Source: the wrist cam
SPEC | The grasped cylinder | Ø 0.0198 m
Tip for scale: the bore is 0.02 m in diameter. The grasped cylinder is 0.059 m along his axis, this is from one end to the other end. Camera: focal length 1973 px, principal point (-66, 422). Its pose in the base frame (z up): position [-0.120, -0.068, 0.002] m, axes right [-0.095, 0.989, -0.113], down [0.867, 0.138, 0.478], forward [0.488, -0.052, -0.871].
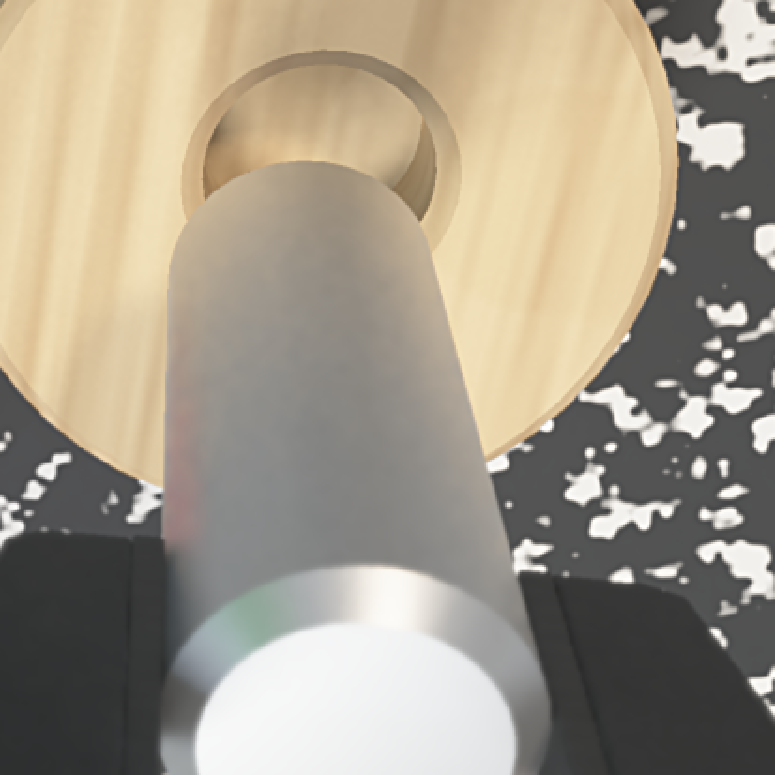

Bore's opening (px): (319, 183)
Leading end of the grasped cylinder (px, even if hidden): (298, 272)
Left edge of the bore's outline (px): (203, 201)
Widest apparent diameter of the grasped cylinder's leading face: 210 px
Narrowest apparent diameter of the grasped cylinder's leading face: 187 px
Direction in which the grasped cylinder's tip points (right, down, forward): [0.11, -0.48, 0.87]
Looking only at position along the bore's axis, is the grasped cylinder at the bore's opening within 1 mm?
No
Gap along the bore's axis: 21.0 mm
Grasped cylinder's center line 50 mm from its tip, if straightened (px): (342, 652)
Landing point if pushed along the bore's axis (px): (286, 171)
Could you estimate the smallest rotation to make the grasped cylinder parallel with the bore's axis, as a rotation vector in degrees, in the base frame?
[0, 0, 0]
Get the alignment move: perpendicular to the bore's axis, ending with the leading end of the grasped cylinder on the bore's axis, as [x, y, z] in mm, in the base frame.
[0.7, 3.0, 0.0]
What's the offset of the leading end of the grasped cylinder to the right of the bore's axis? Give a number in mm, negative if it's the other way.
-2.7
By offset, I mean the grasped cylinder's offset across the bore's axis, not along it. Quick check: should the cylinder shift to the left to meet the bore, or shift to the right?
It should shift to the right.
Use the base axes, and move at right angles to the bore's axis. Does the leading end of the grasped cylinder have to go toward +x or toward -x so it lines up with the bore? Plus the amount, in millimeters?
+x, 0.7 mm
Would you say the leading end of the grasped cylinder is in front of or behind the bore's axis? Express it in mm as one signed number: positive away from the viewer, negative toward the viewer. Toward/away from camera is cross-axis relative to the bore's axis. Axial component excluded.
-1.5
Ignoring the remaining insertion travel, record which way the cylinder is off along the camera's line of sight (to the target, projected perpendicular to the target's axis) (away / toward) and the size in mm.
Toward, 1.5 mm
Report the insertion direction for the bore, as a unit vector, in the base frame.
[0.00, 0.00, -1.00]
